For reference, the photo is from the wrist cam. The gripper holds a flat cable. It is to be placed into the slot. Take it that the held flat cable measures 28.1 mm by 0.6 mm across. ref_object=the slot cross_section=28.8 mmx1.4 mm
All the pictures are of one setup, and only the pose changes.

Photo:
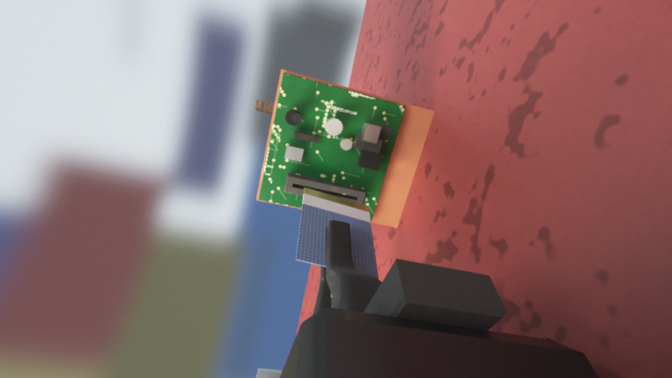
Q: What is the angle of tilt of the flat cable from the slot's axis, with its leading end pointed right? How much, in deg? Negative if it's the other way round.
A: 11.6
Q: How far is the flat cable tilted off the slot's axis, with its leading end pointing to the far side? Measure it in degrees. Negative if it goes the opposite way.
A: -18.7
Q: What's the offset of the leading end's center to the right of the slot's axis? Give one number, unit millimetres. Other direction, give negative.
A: 3.6
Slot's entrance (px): (326, 192)

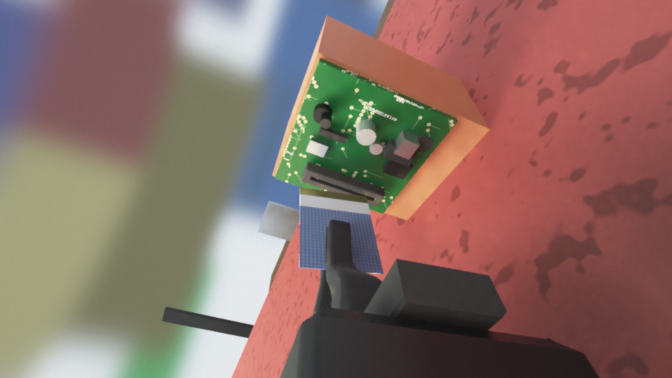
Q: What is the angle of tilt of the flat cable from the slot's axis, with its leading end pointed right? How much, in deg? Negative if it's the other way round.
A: -7.3
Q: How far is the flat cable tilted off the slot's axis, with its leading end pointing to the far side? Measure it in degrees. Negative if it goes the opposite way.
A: 0.5
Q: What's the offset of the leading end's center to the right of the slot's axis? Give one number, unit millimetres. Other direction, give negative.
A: -3.8
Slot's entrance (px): (343, 189)

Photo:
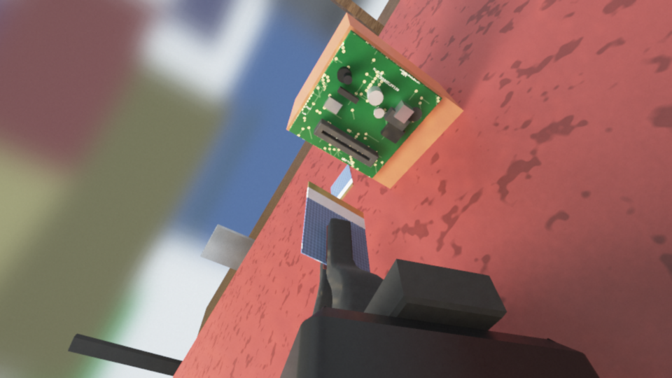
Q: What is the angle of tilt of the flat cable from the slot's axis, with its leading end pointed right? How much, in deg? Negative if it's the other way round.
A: -0.3
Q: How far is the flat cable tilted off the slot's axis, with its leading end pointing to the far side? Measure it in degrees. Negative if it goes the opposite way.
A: -1.3
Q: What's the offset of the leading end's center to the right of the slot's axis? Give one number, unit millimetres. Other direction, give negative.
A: -5.5
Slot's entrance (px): (347, 146)

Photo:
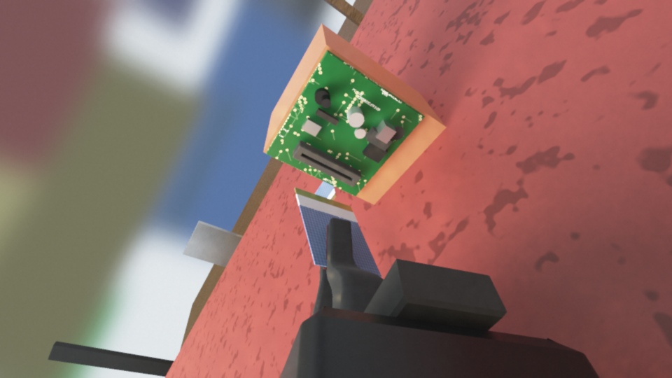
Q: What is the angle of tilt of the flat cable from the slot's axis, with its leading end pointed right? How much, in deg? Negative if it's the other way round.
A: -11.1
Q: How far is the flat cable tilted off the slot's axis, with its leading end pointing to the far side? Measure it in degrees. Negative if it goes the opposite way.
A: -3.2
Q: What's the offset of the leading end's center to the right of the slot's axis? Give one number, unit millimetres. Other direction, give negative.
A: -3.0
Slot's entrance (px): (328, 167)

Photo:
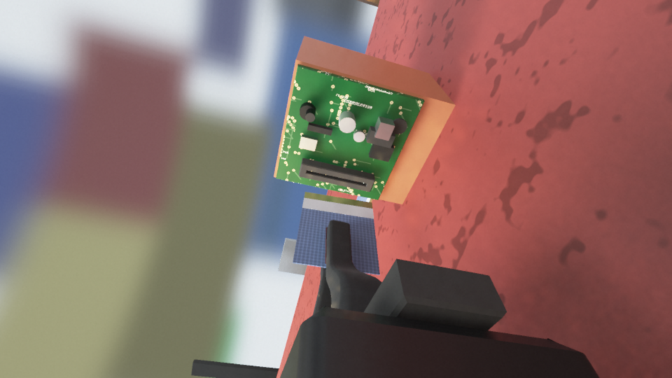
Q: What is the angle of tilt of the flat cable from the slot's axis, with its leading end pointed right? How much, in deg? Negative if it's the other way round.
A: 1.9
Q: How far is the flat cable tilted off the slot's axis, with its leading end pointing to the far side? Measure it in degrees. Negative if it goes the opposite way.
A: 0.9
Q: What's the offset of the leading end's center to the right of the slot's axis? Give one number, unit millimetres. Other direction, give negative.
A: 0.5
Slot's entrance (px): (337, 178)
